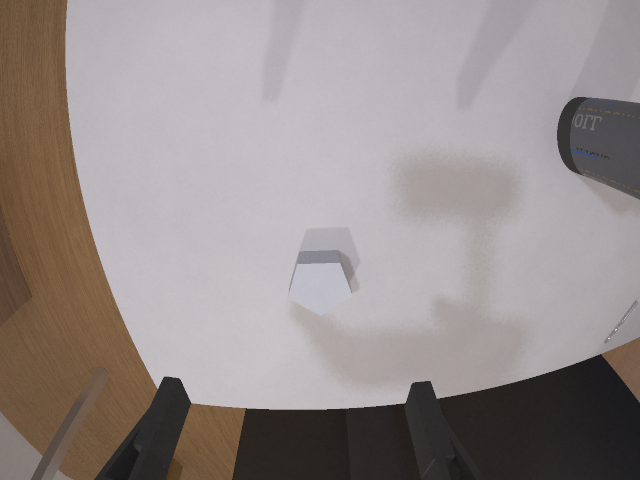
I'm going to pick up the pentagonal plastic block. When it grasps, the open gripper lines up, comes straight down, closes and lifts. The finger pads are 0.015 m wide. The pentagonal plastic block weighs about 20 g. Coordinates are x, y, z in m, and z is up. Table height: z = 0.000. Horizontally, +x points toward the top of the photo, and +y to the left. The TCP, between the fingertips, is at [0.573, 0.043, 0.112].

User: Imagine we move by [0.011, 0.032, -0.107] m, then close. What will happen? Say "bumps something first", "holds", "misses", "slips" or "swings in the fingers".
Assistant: bumps something first
